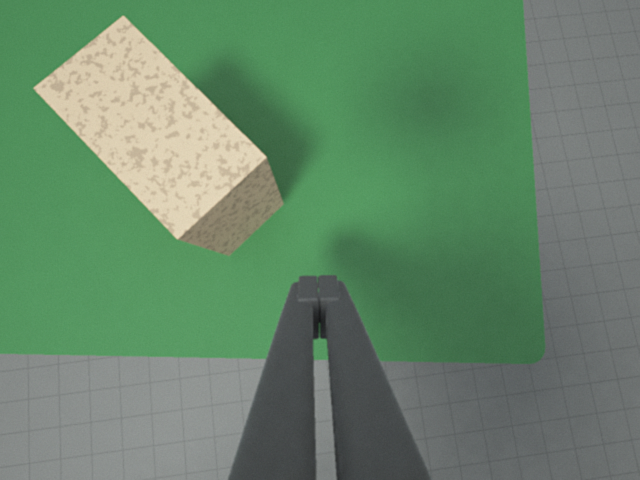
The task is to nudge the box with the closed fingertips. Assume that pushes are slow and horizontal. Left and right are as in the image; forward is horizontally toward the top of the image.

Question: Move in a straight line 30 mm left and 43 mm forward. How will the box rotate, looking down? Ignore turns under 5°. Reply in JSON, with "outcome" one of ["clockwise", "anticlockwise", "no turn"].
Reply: {"outcome": "anticlockwise"}

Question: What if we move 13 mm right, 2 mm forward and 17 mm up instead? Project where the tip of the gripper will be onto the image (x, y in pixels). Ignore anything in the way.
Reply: (362, 289)
